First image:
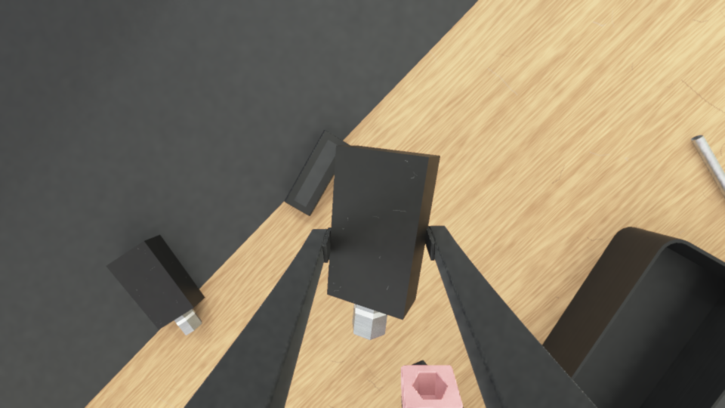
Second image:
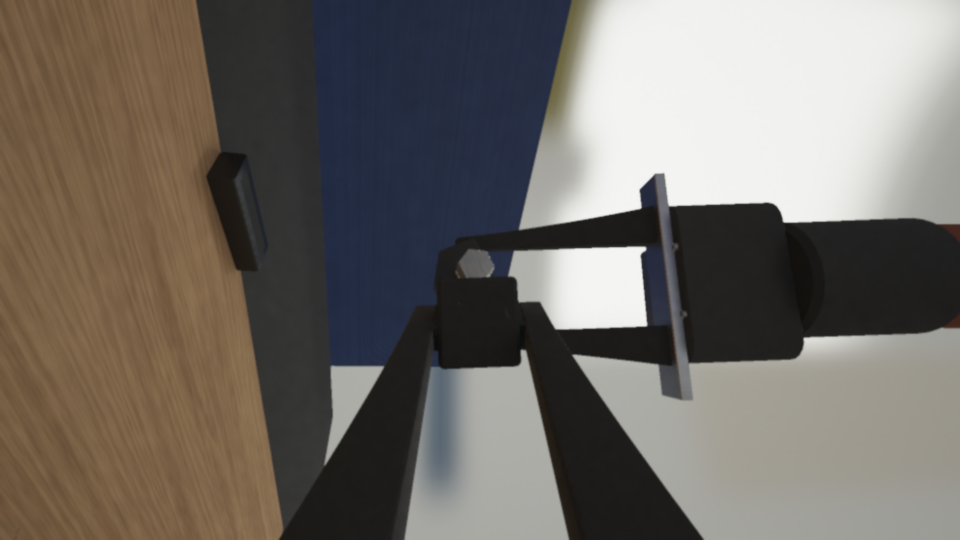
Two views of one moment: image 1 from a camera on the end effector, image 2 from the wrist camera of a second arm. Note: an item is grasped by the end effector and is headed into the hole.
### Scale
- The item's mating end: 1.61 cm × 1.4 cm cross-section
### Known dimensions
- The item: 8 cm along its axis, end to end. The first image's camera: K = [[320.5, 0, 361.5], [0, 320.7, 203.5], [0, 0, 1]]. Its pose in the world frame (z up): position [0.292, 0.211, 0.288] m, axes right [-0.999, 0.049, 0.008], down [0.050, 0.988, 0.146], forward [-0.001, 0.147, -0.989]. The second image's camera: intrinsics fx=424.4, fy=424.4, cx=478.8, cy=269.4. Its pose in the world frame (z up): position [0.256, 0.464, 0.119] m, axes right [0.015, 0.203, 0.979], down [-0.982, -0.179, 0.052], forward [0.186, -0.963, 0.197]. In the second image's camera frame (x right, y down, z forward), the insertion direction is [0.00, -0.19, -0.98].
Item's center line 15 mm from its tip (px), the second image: (472, 275)
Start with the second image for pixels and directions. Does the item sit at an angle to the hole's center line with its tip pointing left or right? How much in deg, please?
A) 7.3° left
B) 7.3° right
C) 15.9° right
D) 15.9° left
B
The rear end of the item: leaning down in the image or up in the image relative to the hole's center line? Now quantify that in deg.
Down, 8.4°
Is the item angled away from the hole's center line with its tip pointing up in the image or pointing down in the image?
Up
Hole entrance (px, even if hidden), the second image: (478, 326)
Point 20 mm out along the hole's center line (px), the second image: (478, 329)
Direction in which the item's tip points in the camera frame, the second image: [0.13, -0.33, -0.94]
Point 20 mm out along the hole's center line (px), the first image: (431, 352)
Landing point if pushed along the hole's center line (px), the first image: (370, 385)
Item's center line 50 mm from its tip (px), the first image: (380, 222)
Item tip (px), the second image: (476, 264)
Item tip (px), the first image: (368, 329)
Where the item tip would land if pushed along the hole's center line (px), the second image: (475, 245)
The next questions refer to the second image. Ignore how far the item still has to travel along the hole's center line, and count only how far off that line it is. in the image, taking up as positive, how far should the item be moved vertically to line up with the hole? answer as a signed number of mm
-28 mm
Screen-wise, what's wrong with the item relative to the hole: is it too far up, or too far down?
It's too far up on the screen.
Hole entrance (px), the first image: (429, 384)
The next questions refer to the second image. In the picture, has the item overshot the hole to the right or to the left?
It has overshot to the left.
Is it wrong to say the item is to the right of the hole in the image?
Yes
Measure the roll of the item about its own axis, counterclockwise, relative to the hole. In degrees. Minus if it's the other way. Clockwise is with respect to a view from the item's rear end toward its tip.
-23.0
